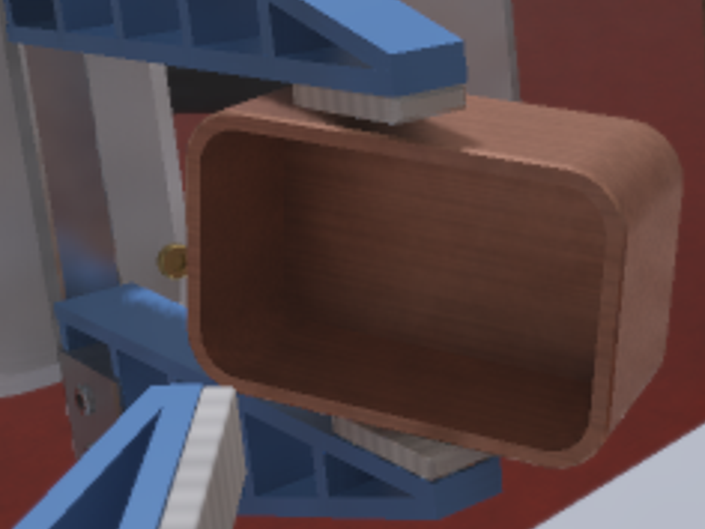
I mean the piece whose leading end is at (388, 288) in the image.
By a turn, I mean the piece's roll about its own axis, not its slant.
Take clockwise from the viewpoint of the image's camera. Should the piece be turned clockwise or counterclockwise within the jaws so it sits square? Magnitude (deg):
Counterclockwise, 9°
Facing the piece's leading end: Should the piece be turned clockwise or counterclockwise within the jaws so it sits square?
Counterclockwise
